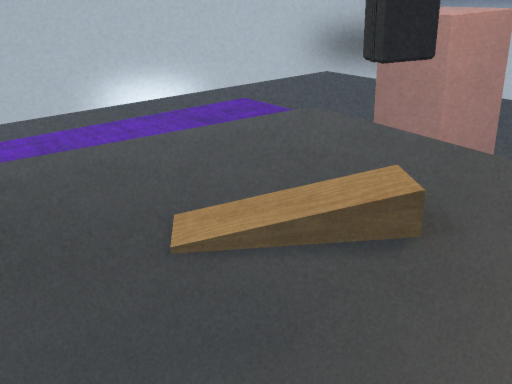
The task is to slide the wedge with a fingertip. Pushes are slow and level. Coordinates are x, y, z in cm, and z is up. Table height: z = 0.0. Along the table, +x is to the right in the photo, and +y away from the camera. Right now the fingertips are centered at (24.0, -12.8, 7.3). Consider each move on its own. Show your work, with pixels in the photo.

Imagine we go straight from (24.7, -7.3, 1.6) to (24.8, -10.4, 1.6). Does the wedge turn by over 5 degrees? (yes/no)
Center of mass: (321, 211)
Path: (376, 157) to (392, 178)
Looking along the push, its line passes 3.5 cm left of the center of mass.
Pushing on the left turns it clockwise.
Answer: yes

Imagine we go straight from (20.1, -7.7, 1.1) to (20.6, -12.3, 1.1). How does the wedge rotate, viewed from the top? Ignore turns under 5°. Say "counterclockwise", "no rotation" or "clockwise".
Center of mass: (321, 211)
Path: (289, 171) to (305, 207)
Looking along the push, its line passes 0.8 cm right of the center of mass.
Pushing on the right turns it counterclockwise.
Answer: counterclockwise
